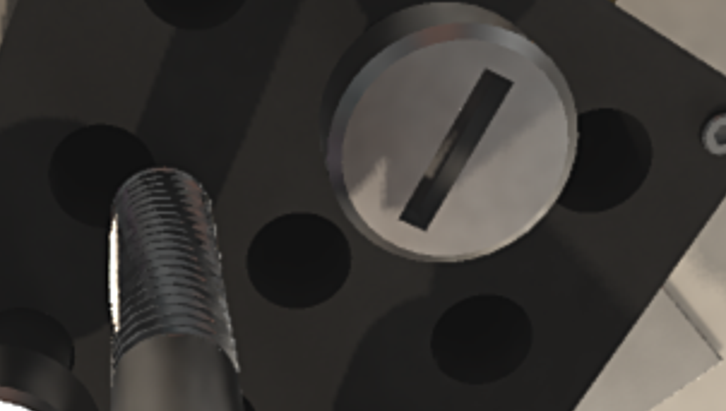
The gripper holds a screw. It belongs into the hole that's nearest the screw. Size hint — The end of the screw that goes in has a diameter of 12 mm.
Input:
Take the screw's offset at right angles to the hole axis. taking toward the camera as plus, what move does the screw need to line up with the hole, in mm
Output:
+3 mm

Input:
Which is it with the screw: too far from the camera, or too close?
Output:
Too far from the camera, 3 mm.

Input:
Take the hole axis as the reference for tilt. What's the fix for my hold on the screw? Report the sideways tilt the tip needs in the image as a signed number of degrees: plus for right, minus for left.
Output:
3.8°

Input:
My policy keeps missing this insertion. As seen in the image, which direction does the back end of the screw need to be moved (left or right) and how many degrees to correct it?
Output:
Left, 3.8 degrees

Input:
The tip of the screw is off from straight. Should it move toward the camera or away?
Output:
away

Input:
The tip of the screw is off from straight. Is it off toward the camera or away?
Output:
toward
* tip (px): [161, 210]
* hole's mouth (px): [102, 177]
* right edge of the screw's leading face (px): [209, 216]
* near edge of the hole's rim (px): [109, 124]
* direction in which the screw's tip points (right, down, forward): [-0.06, -0.52, 0.85]
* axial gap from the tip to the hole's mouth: 2 mm
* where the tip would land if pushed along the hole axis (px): [162, 206]
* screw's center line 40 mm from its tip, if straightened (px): [150, 376]
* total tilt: 5.0°
